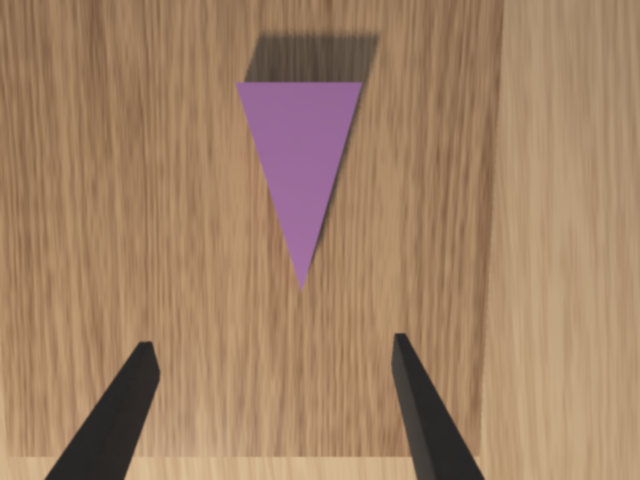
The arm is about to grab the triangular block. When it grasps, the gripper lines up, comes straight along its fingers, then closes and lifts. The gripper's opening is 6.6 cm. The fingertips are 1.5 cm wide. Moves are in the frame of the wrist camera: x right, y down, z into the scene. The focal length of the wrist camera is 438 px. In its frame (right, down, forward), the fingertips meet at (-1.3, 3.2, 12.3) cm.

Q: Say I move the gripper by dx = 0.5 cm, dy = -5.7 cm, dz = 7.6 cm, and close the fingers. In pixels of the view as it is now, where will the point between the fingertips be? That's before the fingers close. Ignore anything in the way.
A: (302, 184)

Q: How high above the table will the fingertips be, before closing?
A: 1.1 cm

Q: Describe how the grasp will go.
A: It's held firmly, and lifts cleanly.

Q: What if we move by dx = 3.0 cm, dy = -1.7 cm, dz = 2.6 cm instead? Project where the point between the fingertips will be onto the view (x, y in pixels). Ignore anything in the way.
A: (372, 282)

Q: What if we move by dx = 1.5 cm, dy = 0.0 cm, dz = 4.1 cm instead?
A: (326, 325)

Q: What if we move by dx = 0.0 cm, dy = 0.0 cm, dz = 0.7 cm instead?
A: (277, 347)

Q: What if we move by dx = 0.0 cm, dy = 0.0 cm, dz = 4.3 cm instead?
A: (286, 324)

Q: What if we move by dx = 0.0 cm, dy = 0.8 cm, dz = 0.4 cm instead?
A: (276, 377)

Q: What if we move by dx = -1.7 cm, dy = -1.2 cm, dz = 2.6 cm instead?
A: (232, 298)

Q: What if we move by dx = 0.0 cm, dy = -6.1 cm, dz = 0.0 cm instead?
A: (275, 134)
